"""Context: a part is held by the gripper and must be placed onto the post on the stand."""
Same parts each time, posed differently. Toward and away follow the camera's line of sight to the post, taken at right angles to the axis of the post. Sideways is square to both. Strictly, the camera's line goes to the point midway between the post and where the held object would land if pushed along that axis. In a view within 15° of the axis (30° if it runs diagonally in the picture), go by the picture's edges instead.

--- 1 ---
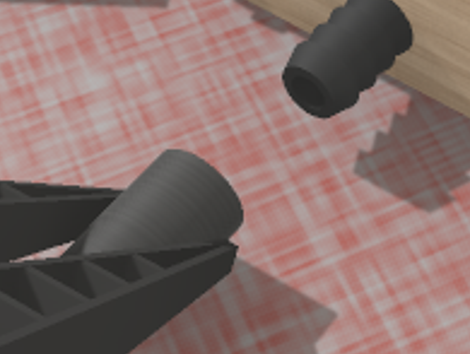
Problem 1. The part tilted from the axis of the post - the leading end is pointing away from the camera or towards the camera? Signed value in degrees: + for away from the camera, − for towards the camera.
+1
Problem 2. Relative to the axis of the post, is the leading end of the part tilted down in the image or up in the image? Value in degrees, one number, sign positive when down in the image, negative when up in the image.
-2
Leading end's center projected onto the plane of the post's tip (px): (296, 95)
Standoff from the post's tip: 25.8 mm

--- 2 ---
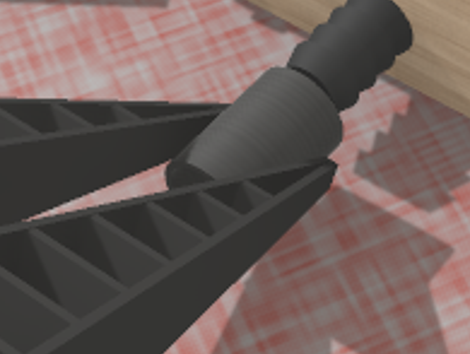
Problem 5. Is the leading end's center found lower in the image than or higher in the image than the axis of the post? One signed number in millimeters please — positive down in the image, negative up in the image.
+1.3
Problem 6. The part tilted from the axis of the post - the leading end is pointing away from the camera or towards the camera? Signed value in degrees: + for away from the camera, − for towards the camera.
0
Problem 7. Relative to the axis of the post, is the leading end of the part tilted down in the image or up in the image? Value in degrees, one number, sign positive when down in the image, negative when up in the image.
0
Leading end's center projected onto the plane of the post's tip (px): (317, 93)
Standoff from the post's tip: 4.0 mm

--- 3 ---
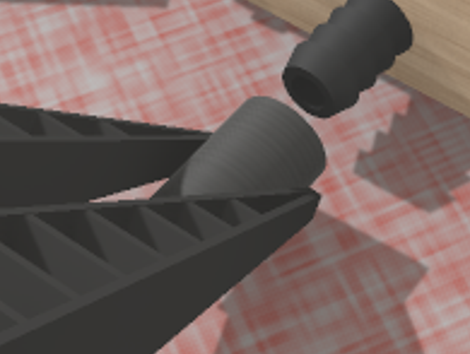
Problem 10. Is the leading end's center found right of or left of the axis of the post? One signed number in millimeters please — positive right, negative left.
+2.6
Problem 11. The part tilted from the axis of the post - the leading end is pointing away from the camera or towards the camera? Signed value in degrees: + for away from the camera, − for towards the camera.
+1
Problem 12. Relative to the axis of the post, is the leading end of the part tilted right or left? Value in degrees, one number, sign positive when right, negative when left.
-1
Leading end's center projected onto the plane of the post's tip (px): (319, 101)
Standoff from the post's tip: 9.8 mm

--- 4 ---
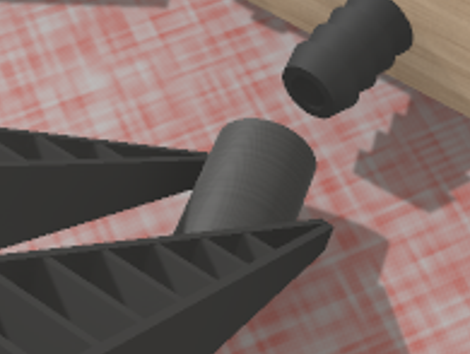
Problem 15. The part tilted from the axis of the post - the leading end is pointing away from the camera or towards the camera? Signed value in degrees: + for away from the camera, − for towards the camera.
+12
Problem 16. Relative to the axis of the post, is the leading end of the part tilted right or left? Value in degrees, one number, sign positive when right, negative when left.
-18
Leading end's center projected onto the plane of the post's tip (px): (307, 112)
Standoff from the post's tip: 11.5 mm

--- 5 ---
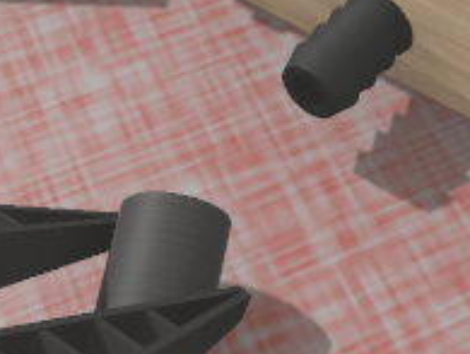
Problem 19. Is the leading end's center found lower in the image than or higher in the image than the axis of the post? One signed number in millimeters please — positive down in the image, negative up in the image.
-1.1
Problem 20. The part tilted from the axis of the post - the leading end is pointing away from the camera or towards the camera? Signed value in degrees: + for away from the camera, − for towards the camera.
+1
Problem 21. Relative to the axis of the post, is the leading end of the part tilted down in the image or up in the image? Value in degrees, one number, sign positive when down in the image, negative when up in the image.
-31
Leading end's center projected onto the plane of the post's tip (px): (300, 90)
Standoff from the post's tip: 33.0 mm
